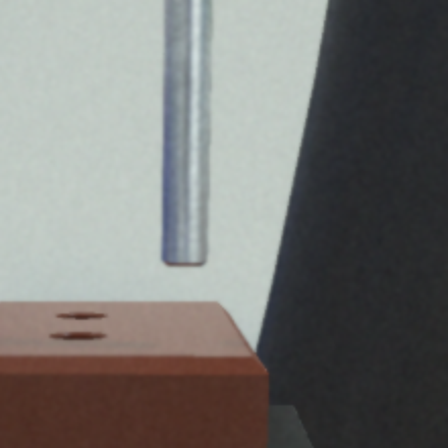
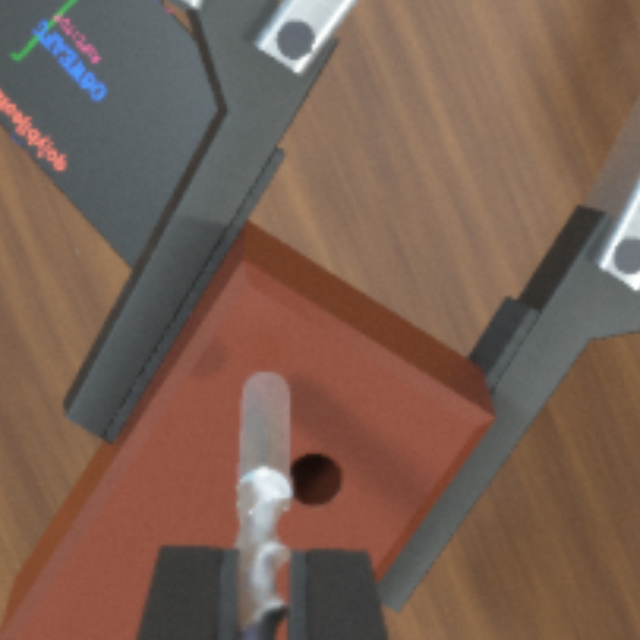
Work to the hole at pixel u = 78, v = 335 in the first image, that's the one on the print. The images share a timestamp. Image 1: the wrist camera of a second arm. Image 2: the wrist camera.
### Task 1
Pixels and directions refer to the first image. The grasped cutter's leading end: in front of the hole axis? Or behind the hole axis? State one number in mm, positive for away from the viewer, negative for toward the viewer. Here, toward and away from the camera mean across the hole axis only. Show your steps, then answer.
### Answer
The first image: leading end at (184, 265), hole at (78, 335)
The second image: leading end at (265, 392), hole at (314, 480)
Let g be the gap along the axis, d the offset away from the first image's camera, and s the offset to the right in the first image
s ≈ 12.4 mm
In the first image it looks 7.9 mm out along the axis: 0.99 g + 0.13 d = 7.9
In the second image it looks -10.1 mm out along the axis: 0.34 g + 0.76 d - 0.56 s = -10.1
Solving: g = 9.1 mm, d = -8.2 mm
Answer: -8.2
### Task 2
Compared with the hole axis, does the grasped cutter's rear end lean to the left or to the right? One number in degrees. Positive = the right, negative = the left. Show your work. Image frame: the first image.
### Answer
Leading end at (184, 265)
20 mm back along its center line: (187, 82)
If it were straight, that would be at (187, 82)
The difference has a component of 0.0 px to the left
At about 9.1 px/mm, that's 0.0 / 9.1 = 0.0 mm
Its rear end leans asin(0.0 / 20) = 0° that way
Answer: 0
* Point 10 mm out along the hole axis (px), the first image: (78, 252)
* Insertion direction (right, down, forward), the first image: [0.00, 0.97, 0.24]
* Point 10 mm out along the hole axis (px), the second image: (315, 510)
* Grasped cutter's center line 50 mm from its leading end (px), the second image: (263, 558)
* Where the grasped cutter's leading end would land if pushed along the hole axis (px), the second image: (266, 368)
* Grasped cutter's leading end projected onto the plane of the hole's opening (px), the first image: (183, 346)
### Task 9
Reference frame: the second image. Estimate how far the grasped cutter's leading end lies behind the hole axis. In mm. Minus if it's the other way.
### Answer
-13.9
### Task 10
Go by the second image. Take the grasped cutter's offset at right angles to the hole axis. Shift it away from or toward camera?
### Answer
Away
